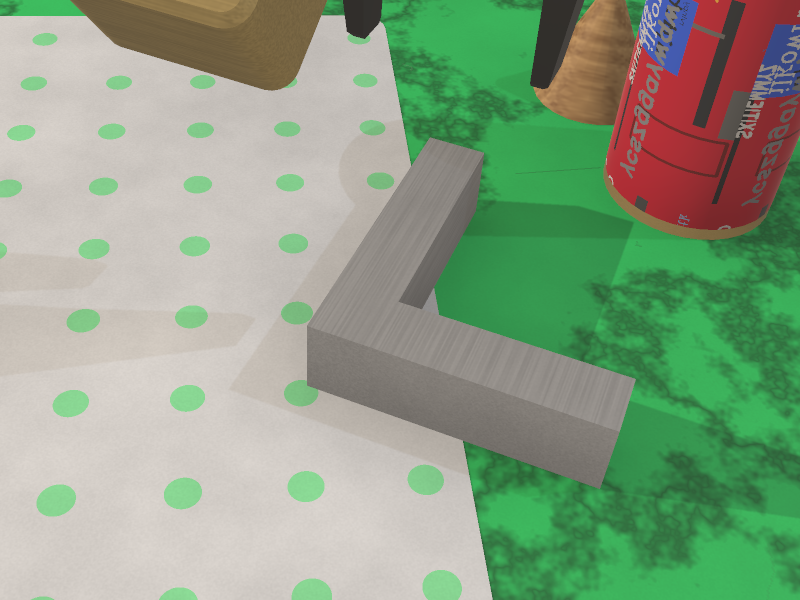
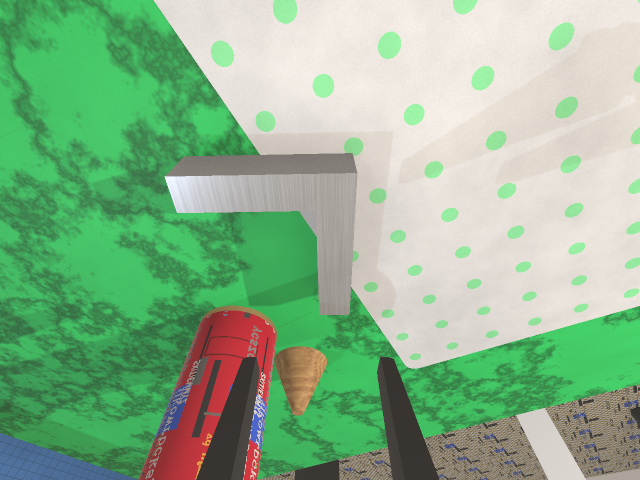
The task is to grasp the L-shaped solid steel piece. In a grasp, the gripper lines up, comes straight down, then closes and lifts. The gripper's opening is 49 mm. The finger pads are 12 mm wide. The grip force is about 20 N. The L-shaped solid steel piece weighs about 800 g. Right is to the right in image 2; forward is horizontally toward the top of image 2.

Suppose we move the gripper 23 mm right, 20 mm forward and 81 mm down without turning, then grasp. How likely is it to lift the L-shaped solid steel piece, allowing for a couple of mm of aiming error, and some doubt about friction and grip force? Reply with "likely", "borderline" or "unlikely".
borderline
